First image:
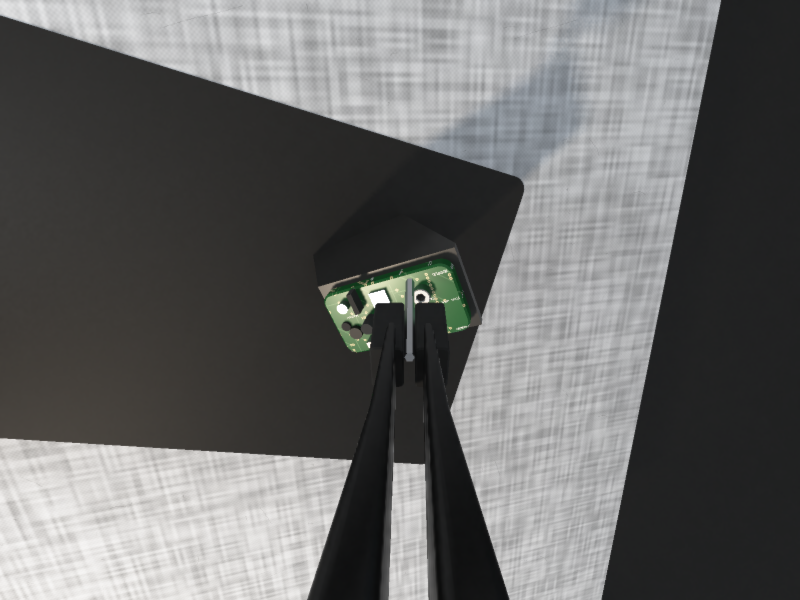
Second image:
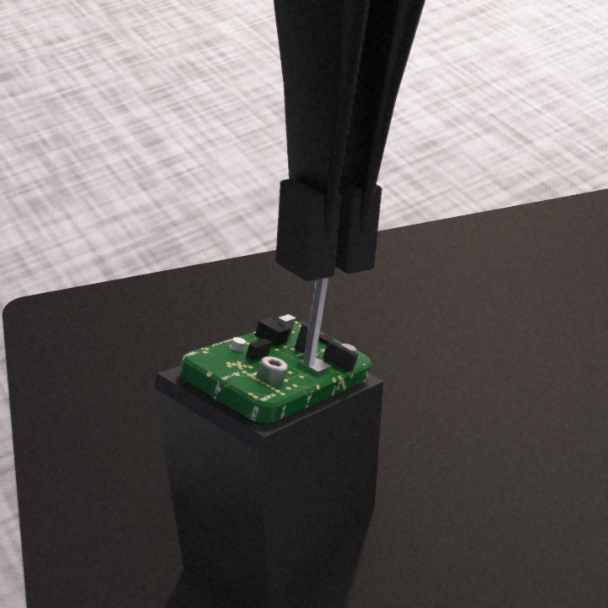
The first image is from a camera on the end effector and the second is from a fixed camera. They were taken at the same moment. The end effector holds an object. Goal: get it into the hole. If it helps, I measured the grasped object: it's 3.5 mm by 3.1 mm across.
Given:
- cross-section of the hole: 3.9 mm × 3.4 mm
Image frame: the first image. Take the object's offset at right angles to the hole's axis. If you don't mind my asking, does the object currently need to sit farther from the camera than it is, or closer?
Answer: farther
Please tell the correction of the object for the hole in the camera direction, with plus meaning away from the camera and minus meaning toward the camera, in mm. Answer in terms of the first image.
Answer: +8.1 mm
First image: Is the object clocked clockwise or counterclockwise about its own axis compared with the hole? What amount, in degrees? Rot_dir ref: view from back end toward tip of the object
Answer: Unclear from this view: probably between 43° clockwise and 10° clockwise. I'd look again from closer, or from another side.
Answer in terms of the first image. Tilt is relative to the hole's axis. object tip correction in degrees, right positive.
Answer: 10
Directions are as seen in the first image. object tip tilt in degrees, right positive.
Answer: -10
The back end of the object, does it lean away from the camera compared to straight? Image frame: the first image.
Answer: No
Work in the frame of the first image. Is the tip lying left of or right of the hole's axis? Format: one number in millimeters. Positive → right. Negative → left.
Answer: -6.7
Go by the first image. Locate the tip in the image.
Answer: [409, 281]
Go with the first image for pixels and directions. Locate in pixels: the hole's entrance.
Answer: [420, 298]
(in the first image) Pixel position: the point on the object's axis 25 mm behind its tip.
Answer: [409, 312]
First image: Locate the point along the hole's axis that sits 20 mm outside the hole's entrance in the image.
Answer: [411, 323]
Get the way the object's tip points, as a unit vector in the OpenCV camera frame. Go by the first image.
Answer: [0.02, -0.46, 0.89]
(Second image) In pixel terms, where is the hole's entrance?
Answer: [274, 362]
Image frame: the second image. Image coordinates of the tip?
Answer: [308, 364]
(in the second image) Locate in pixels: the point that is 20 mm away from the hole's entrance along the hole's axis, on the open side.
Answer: [293, 300]
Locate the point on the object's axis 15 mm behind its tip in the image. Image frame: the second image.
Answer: [315, 318]
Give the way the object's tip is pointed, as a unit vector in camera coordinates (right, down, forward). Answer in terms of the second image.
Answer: [-0.13, 0.87, 0.48]
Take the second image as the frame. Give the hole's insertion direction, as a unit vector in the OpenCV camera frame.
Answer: [-0.27, 0.90, 0.34]
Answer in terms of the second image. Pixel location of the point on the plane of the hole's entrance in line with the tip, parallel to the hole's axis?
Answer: [303, 378]
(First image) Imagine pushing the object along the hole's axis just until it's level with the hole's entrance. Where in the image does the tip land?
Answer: [412, 276]
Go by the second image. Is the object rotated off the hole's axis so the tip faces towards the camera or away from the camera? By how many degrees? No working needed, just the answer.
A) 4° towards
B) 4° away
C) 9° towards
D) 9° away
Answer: D
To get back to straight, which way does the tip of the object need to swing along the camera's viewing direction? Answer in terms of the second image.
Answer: Toward the camera
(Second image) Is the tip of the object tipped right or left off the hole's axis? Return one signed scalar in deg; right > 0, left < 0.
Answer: 7
